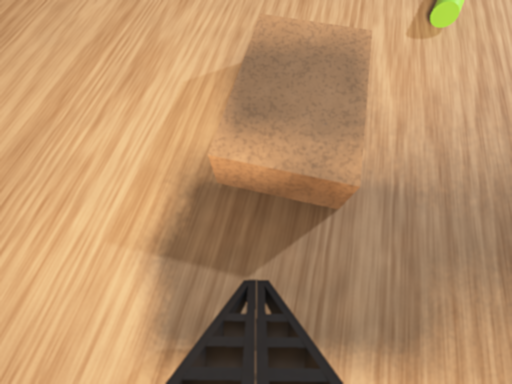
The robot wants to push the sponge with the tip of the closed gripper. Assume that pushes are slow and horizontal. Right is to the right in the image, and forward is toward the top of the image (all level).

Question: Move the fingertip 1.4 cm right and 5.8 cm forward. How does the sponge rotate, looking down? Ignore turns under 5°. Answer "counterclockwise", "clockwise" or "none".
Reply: none
